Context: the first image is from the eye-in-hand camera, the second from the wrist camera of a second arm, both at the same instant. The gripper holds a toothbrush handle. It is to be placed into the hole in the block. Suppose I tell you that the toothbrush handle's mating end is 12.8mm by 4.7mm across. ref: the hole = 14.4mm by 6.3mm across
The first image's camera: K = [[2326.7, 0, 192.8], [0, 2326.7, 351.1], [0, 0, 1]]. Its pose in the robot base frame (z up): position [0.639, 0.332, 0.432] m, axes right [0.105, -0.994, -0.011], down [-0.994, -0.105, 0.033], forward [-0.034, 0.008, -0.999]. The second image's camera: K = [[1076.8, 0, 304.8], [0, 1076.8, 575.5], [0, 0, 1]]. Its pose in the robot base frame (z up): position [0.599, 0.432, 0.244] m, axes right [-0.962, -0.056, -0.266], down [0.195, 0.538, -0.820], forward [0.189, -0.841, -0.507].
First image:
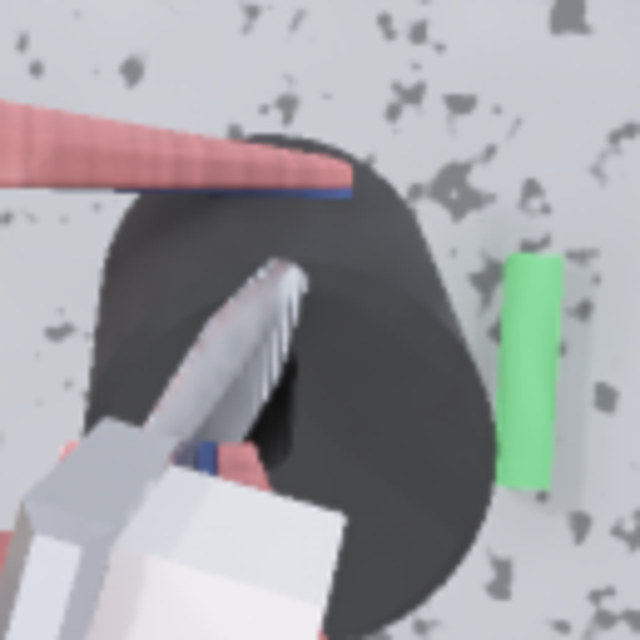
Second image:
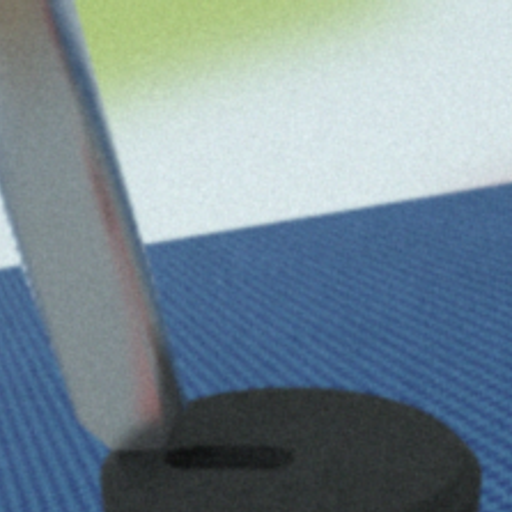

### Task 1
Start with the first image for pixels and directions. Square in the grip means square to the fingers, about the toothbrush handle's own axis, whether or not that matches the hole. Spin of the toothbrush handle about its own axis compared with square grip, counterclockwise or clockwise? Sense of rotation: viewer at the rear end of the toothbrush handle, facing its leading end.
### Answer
Clockwise
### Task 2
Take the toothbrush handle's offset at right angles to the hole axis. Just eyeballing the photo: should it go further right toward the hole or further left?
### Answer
It should go further left.
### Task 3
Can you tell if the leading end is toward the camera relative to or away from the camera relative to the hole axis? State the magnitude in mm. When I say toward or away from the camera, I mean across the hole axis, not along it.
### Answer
Toward, 9.2 mm
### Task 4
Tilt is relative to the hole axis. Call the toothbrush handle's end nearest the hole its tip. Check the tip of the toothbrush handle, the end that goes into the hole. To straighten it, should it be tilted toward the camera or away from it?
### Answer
Toward the camera
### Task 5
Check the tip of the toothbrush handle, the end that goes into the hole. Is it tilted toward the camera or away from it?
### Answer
Away from it
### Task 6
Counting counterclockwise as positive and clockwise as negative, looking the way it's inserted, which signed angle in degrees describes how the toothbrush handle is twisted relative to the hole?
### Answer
-13°
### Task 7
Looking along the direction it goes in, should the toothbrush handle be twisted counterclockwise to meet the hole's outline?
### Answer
Yes.
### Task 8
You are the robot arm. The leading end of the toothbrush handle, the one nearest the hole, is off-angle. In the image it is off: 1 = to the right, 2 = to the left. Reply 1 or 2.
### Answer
1
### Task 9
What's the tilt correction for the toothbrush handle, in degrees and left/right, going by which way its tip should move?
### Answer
5° left
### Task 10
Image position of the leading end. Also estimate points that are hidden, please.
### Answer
(272, 319)
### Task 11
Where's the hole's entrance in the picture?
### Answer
(263, 404)
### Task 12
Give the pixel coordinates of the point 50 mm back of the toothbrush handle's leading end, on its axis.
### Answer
(227, 380)
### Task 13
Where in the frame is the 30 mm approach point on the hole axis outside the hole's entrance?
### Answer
(275, 512)
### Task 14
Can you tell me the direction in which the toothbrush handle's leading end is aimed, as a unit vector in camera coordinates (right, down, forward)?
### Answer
[0.10, -0.11, 0.99]
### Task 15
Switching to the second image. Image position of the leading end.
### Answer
(142, 442)
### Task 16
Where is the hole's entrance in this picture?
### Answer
(228, 457)
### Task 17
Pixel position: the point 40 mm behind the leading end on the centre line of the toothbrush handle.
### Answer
(15, 48)
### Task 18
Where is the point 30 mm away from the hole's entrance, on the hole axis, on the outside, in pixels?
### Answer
(217, 168)
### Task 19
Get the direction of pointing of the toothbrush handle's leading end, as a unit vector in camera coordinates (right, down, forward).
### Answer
[0.19, 0.78, 0.59]
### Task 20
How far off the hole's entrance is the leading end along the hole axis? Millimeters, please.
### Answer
1.6 mm
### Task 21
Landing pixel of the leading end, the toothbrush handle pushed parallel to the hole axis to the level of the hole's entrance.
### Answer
(143, 456)
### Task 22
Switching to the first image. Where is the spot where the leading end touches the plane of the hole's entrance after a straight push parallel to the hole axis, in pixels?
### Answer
(272, 315)
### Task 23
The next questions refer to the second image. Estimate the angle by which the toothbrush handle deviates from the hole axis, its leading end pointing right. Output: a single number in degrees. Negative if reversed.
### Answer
11
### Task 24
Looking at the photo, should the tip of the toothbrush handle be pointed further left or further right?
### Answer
It should be pointed further left.
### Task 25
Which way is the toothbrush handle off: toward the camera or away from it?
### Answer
Away from the camera, 1.5 mm.
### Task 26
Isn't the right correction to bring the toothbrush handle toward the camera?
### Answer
Yes
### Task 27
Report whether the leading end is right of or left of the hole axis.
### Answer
Left
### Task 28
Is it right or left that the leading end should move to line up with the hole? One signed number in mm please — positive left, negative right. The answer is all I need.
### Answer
-9.3
